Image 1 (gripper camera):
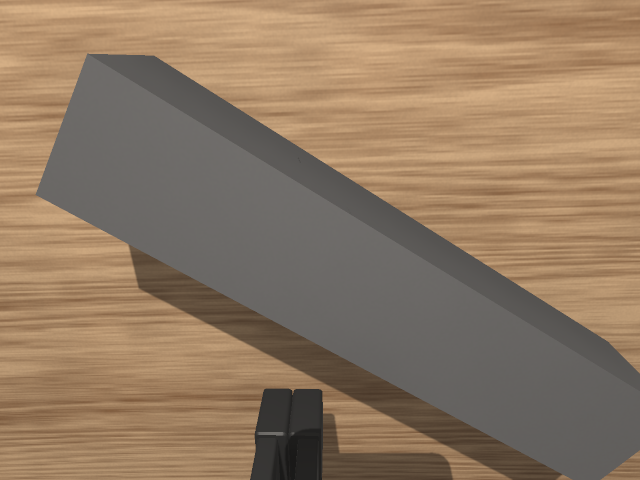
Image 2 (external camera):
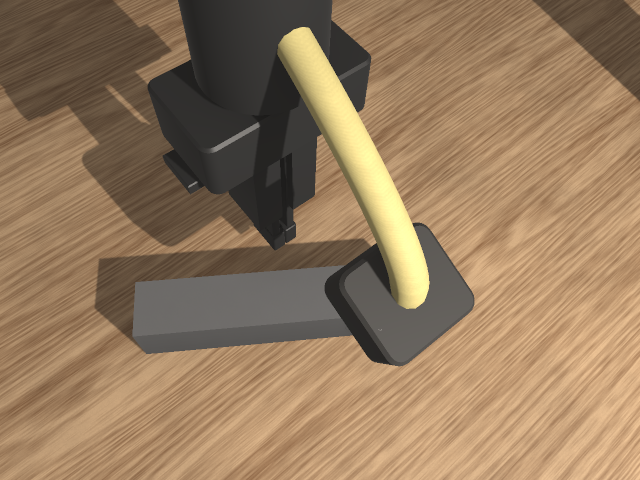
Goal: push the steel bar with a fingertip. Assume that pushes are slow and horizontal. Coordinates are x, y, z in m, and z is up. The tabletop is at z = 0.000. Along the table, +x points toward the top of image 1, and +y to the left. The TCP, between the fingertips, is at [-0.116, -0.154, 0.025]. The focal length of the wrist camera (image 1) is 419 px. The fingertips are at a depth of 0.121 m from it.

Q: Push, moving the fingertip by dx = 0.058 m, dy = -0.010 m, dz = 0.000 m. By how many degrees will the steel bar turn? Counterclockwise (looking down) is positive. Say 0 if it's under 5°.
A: -24

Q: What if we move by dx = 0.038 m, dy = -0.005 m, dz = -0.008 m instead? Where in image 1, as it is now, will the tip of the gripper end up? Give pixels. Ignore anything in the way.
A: [310, 290]
